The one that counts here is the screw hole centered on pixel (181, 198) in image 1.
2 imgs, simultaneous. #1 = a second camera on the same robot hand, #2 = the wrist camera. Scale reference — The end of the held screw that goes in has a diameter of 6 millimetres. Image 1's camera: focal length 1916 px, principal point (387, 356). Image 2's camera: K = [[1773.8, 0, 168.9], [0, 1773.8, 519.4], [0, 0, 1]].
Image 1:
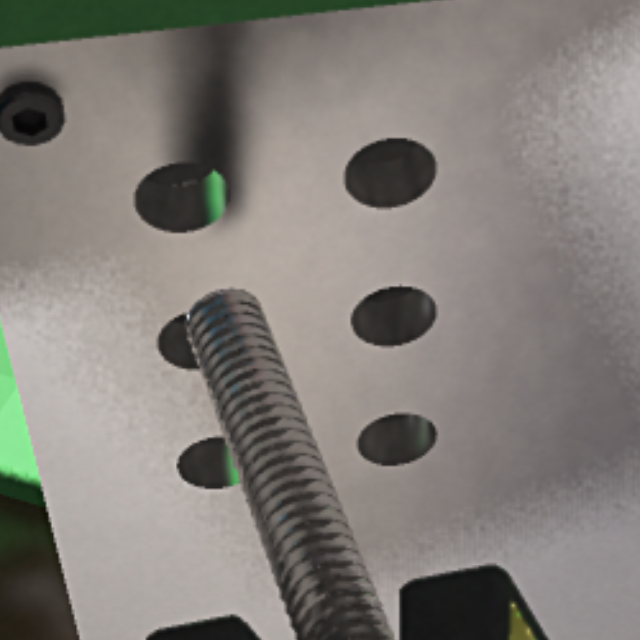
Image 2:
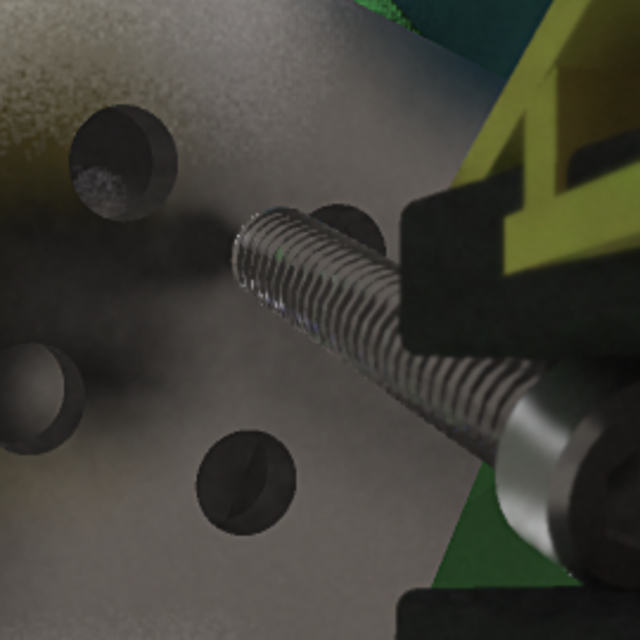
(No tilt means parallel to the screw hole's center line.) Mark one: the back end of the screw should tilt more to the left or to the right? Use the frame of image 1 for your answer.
left

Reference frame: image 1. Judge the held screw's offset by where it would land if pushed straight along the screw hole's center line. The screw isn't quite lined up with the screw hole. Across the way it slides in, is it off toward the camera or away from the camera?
away

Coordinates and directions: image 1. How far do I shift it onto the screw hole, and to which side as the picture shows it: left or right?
2 mm to the left

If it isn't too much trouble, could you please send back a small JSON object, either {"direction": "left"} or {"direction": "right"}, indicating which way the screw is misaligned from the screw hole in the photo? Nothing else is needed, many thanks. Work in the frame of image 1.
{"direction": "right"}

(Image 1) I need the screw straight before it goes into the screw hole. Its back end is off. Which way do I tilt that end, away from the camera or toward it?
Away from the camera.
